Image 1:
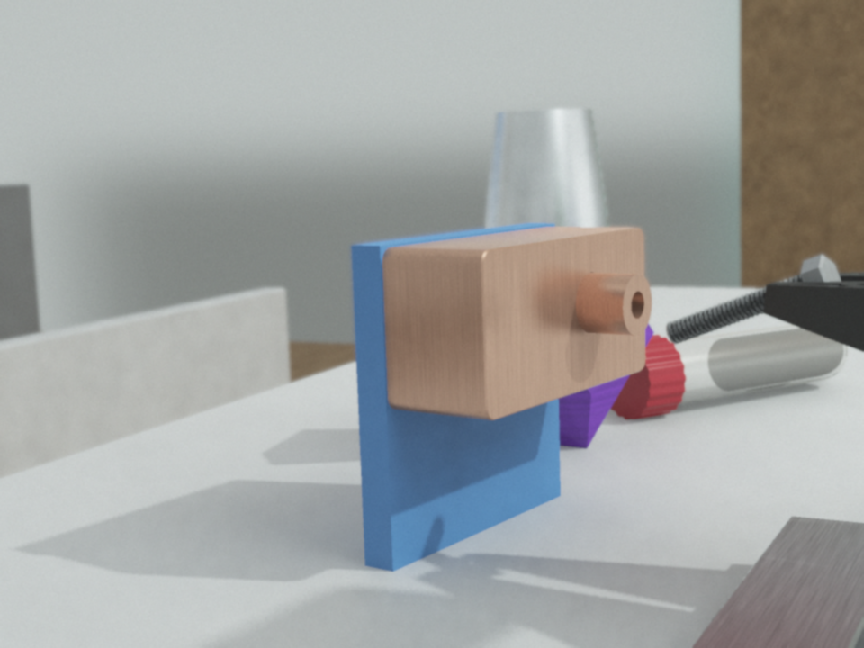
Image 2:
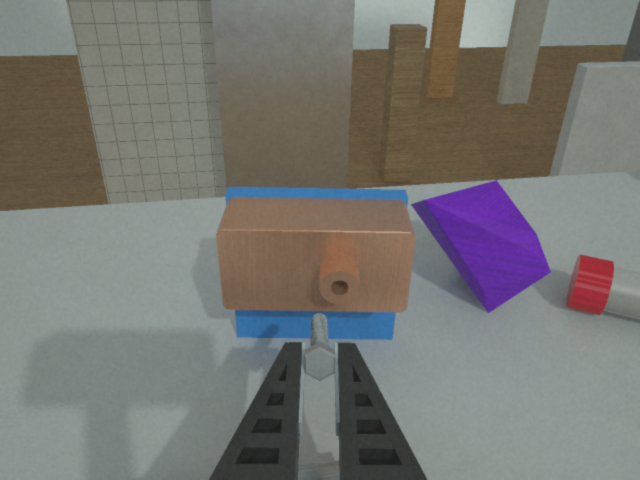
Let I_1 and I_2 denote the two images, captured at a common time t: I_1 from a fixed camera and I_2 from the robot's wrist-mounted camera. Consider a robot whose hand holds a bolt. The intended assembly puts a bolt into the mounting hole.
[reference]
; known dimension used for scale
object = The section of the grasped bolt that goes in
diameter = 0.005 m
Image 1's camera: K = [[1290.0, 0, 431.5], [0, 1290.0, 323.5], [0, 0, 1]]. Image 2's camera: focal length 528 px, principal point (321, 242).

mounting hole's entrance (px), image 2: (339, 287)
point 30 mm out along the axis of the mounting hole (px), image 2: (342, 350)
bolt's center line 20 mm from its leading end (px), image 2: (319, 342)
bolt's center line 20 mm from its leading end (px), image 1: (758, 302)
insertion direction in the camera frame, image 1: [-0.80, -0.05, 0.60]
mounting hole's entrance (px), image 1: (637, 304)
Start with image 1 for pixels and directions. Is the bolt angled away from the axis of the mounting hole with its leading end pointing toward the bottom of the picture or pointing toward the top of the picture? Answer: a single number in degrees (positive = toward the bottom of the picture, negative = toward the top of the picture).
21.0
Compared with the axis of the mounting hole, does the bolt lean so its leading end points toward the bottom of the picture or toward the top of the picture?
down
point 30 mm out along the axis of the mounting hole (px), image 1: (772, 311)
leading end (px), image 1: (672, 333)
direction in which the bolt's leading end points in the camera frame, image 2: [-0.01, -0.16, 0.99]
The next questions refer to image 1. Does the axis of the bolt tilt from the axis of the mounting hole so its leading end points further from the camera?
yes
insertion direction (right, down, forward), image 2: [0.00, -0.51, 0.86]
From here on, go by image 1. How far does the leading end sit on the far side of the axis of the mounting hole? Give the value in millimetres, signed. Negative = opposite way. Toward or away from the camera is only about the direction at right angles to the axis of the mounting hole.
-5.8
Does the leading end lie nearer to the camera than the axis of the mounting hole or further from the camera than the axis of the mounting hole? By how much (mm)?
5.8 mm nearer
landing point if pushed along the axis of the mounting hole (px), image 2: (319, 298)
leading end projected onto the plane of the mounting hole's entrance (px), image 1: (623, 330)
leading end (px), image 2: (319, 320)
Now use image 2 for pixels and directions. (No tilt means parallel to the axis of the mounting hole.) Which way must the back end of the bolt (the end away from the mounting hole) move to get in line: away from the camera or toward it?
Away from the camera
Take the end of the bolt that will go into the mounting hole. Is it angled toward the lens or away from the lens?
Away from the lens
